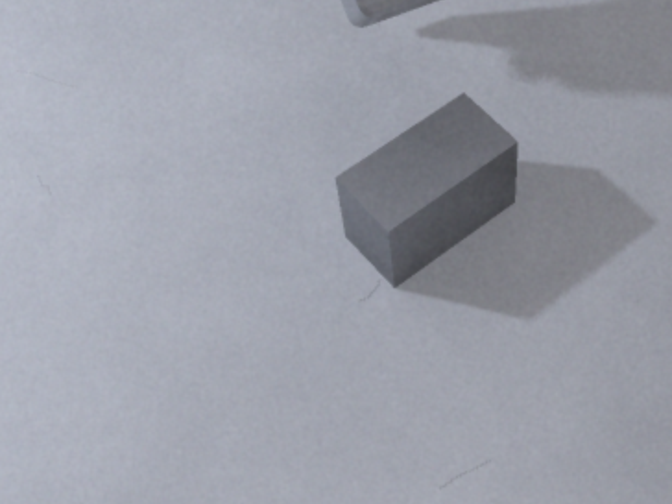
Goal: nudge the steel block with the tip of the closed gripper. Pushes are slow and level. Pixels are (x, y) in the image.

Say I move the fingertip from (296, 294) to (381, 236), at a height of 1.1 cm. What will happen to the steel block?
It slides along with almost no turn.
